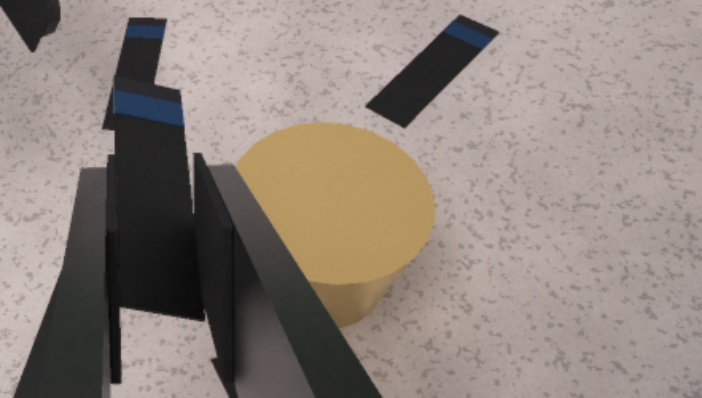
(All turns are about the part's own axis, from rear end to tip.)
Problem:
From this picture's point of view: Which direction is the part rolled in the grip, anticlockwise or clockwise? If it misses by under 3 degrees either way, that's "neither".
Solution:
Clockwise
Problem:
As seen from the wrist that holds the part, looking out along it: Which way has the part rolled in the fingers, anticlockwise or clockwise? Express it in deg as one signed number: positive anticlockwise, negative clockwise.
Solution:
-18
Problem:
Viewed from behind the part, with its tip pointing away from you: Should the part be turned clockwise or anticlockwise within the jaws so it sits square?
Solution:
Anticlockwise
